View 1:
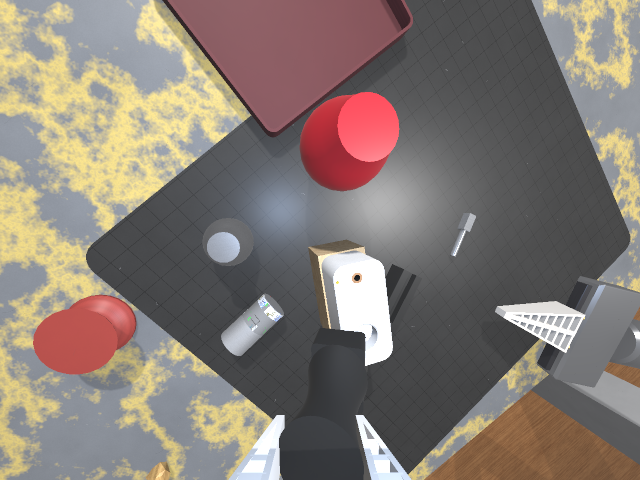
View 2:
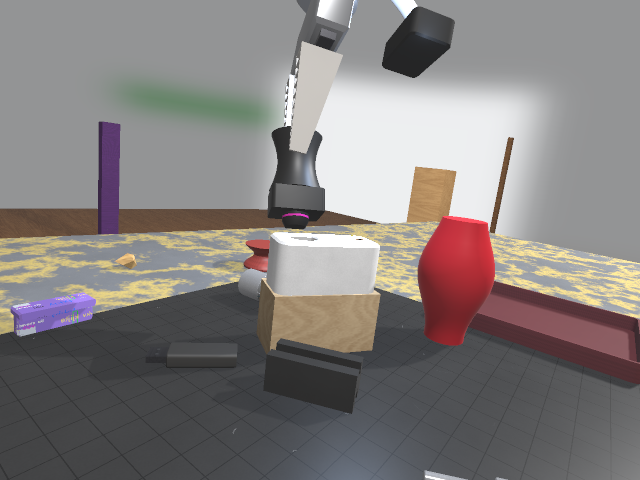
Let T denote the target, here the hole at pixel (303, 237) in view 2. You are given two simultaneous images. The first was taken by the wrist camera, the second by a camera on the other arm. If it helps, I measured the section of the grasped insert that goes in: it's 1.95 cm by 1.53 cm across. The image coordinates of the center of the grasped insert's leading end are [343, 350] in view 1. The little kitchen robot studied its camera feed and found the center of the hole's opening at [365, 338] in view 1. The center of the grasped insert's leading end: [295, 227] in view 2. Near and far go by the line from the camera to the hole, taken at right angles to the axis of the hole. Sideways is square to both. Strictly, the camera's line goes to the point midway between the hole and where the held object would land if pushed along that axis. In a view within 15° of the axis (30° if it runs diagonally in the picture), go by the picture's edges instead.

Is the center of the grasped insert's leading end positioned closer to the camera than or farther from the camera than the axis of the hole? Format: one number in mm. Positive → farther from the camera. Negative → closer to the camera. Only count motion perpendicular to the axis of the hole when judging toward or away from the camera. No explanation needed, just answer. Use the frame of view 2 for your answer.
16

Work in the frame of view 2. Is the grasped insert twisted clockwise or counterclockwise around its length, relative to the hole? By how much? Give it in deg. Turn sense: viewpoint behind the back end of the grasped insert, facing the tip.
9° clockwise

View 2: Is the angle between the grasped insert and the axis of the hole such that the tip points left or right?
right

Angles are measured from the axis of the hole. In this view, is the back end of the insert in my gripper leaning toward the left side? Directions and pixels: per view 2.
Yes

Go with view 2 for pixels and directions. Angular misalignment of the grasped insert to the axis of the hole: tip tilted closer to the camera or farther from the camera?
closer

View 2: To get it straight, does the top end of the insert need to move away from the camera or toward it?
Toward
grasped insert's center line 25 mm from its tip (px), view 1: [337, 375]
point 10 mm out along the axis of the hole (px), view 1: [371, 346]
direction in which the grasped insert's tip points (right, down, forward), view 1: [0.22, -0.14, 0.97]
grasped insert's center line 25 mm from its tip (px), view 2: [295, 195]
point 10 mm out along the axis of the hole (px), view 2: [305, 223]
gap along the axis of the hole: 4 mm
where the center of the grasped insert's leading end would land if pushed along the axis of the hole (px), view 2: [294, 232]
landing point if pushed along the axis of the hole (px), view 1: [341, 347]
